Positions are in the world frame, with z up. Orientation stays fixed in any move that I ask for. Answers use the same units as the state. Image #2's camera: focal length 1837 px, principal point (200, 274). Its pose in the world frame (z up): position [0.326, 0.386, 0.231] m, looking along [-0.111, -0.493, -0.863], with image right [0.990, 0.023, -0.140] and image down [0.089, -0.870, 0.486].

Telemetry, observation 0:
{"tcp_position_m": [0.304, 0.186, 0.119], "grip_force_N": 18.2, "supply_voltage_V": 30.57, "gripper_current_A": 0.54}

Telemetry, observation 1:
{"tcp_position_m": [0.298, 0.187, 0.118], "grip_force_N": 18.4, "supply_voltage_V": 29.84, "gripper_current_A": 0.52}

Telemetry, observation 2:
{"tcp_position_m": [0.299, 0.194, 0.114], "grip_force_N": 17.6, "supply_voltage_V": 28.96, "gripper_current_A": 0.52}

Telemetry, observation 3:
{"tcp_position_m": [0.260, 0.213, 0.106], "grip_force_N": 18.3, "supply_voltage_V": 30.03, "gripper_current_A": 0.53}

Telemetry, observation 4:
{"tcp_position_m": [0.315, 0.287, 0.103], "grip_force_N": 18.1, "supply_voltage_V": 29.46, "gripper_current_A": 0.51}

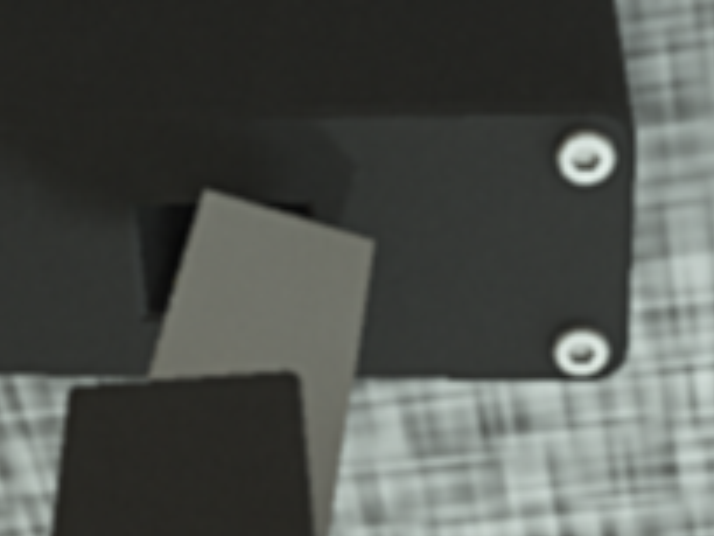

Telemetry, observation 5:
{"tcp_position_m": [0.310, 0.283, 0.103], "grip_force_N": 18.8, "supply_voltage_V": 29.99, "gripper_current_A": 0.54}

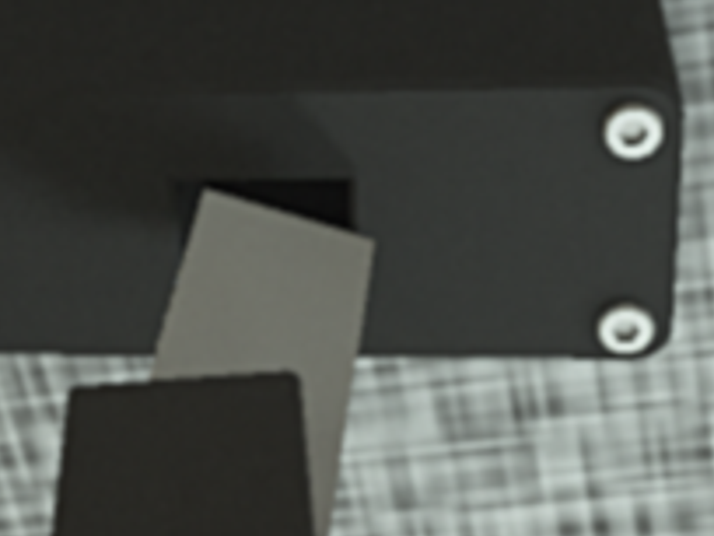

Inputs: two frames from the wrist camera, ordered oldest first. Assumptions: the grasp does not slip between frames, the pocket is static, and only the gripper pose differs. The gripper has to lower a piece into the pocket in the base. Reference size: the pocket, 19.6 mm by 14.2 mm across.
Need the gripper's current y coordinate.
0.283

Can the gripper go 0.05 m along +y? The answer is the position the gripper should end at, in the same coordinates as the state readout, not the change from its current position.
[0.310, 0.333, 0.103]

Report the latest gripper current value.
0.54 A
